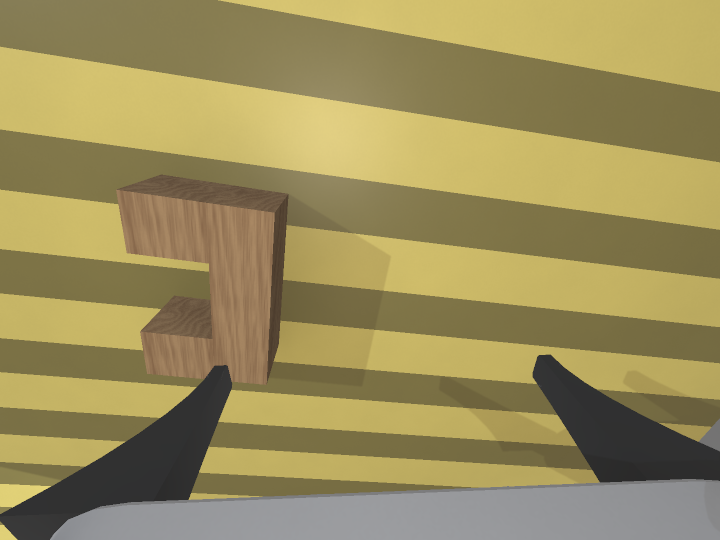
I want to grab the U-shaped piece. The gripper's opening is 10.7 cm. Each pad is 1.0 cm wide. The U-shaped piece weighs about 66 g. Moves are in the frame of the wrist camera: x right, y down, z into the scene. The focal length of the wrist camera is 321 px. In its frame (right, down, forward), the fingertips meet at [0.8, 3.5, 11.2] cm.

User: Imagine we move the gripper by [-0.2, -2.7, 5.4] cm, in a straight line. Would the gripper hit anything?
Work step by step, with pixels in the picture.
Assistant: Path of the gripper's tip: [384, 369] to [372, 286]
Height above the table: 6.2 cm to 0.2 cm
After 3.2 cm, a finger hits the U-shaped piece at [248, 329].
Answer: Yes.
